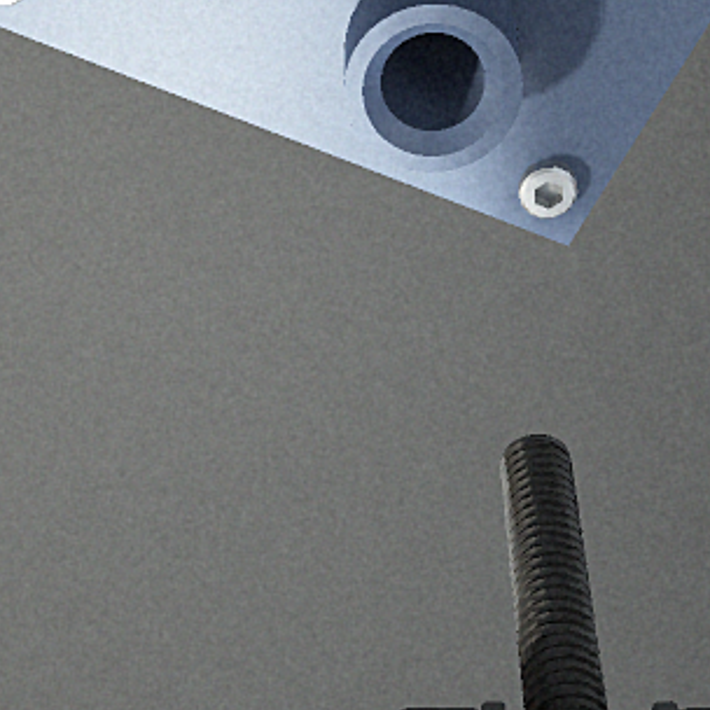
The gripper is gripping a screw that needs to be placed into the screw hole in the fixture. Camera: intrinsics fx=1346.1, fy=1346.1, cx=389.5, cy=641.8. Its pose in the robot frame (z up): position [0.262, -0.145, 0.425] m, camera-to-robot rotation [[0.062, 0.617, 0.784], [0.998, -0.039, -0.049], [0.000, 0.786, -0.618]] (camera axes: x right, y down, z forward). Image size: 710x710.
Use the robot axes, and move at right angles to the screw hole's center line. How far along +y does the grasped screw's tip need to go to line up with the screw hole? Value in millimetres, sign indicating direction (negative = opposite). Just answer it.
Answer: -9.8
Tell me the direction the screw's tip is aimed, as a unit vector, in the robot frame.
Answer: [0.08, -0.01, -1.00]
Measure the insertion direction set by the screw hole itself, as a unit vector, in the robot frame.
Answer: [0.00, 0.00, -1.00]
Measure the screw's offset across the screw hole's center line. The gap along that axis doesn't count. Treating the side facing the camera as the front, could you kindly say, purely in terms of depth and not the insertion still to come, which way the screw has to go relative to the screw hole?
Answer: Toward the front
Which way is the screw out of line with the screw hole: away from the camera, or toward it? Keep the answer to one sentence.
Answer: It is out of line away from the camera.
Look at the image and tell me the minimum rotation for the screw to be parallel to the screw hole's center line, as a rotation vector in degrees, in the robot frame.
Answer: [1, 5, 0]
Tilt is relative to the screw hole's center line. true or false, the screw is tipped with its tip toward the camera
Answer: false
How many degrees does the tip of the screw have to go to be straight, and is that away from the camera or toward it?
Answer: 5°, toward the camera
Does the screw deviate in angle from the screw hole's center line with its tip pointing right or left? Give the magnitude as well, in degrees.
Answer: 1 degree left
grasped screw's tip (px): (535, 460)
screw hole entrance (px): (433, 92)
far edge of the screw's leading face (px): (536, 486)
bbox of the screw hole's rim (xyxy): [380, 41, 485, 140]
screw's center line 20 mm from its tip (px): (550, 585)
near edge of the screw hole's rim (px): (428, 41)
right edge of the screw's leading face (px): (569, 456)
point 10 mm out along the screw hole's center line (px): (435, 155)
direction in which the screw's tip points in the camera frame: [-0.01, -0.73, 0.68]
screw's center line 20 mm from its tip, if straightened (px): (548, 596)
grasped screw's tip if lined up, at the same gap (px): (433, 116)
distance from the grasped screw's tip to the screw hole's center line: 43.3 mm
